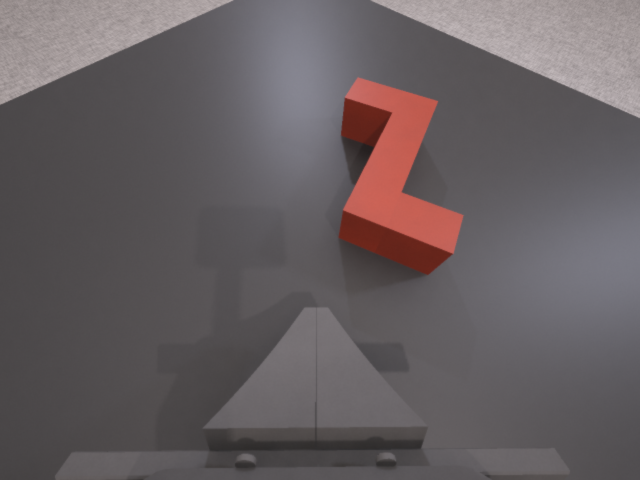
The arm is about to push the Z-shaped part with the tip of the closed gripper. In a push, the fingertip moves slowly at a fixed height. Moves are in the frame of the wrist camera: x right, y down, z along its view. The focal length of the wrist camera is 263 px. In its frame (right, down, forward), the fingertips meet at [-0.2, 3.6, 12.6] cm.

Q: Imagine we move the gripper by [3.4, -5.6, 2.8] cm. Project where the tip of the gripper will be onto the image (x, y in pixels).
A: [375, 205]

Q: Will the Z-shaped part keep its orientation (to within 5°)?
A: Yes
